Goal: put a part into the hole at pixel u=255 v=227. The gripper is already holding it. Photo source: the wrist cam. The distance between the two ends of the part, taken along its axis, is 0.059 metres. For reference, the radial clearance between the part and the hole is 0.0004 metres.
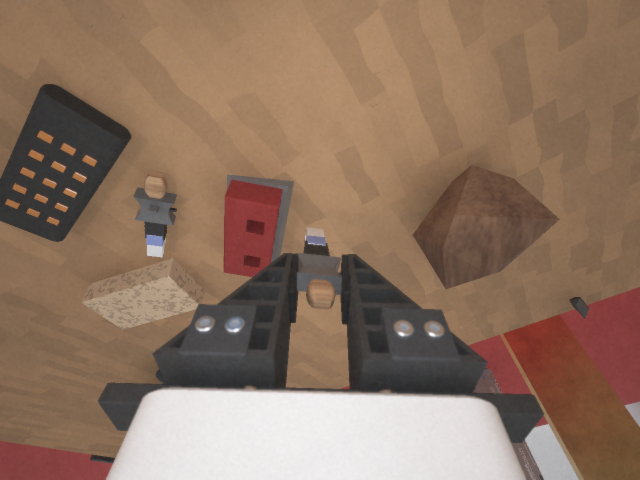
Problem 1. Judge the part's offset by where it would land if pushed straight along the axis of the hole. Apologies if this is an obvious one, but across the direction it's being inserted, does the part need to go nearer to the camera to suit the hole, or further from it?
further

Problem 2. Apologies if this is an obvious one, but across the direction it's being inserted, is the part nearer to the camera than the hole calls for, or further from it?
nearer

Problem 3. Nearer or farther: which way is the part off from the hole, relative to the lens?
Nearer

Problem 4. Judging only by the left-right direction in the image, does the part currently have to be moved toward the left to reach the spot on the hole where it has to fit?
Yes

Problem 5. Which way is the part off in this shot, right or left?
It's off to the right.

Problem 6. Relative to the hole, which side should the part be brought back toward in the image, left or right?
Left

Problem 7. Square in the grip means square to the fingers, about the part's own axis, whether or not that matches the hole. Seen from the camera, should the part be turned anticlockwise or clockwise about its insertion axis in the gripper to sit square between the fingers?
Anticlockwise

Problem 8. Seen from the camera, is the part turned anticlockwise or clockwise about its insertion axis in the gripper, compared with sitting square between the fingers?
Clockwise

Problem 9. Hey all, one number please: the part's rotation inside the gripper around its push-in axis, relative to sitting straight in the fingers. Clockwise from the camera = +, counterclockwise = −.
8°

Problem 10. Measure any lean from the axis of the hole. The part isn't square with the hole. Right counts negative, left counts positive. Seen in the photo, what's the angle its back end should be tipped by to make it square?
3°

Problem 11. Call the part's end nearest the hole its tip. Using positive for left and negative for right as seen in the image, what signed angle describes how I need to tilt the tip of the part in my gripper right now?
-3°

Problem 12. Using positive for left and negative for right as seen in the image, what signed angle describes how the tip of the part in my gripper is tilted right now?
3°

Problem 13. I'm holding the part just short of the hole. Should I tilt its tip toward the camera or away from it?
Toward the camera.
